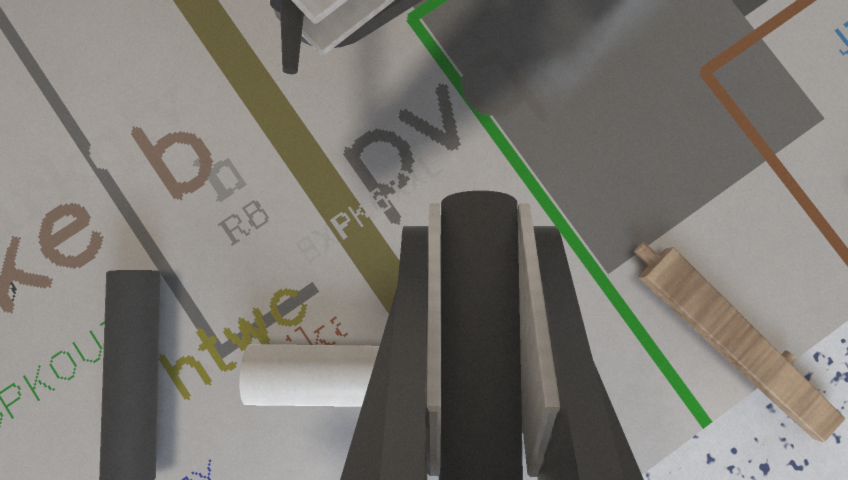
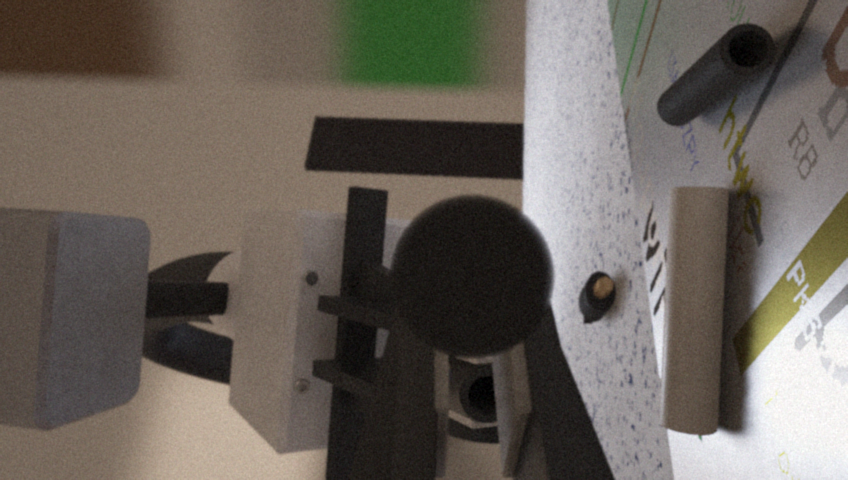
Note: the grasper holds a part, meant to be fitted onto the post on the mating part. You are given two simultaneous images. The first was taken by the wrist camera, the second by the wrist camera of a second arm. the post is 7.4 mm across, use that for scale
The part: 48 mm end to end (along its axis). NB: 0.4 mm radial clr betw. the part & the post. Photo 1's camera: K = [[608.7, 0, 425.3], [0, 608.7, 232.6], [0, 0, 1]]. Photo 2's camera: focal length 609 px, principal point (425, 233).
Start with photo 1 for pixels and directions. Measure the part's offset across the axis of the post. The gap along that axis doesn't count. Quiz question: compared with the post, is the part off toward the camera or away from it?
Away from it
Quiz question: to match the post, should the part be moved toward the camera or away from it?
Toward it
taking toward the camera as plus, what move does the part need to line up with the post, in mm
+3 mm
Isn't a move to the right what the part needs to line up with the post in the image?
No
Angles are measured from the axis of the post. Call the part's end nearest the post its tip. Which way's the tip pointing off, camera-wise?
Away from the camera.
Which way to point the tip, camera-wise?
Toward the camera.
